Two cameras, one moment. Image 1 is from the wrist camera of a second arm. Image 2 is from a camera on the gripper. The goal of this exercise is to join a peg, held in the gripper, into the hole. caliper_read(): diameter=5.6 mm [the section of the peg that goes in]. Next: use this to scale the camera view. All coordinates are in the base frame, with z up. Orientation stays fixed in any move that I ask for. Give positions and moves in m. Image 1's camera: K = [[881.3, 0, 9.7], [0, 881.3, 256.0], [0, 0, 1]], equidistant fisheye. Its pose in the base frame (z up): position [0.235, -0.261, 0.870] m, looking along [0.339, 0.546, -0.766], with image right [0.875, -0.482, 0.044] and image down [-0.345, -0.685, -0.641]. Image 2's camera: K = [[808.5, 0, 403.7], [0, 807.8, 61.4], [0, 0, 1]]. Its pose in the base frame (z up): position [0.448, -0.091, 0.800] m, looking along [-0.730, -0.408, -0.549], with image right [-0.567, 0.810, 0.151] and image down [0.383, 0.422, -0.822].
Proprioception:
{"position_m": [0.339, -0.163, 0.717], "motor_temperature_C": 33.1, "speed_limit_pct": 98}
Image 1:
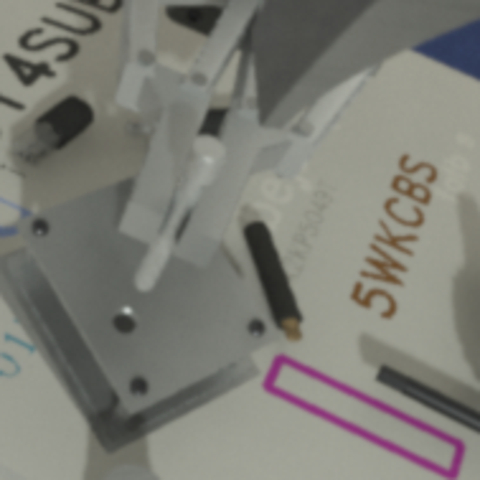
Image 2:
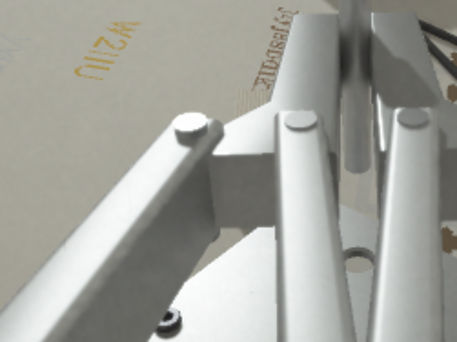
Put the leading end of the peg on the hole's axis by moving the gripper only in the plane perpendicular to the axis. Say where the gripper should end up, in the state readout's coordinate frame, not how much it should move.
[0.340, -0.163, 0.717]
